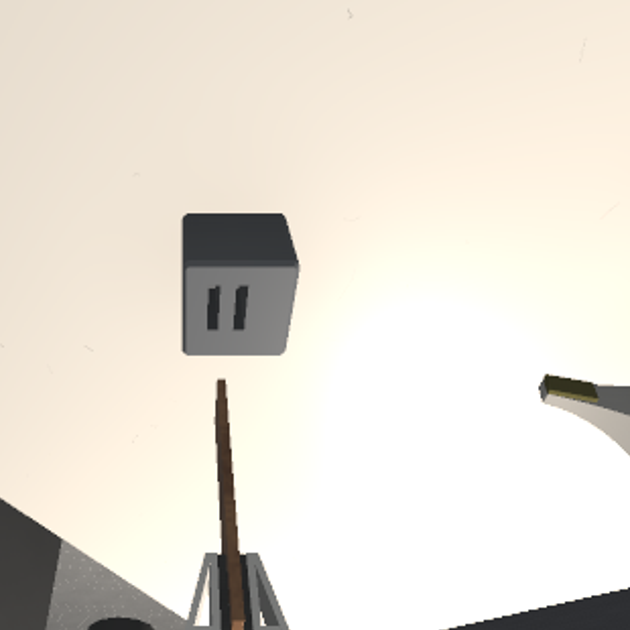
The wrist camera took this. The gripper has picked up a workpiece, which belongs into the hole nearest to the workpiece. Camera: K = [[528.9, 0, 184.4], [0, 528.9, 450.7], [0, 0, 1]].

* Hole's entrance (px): (213, 308)
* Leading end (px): (219, 400)
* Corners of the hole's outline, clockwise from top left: (208, 285), (220, 285), (218, 330), (206, 330)
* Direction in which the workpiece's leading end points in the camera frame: [0.00, -0.74, 0.67]
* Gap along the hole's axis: 43.7 mm
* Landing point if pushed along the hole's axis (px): (214, 310)
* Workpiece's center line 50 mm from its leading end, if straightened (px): (230, 560)
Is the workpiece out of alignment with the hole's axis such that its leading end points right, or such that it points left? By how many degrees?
0°
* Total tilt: 0°
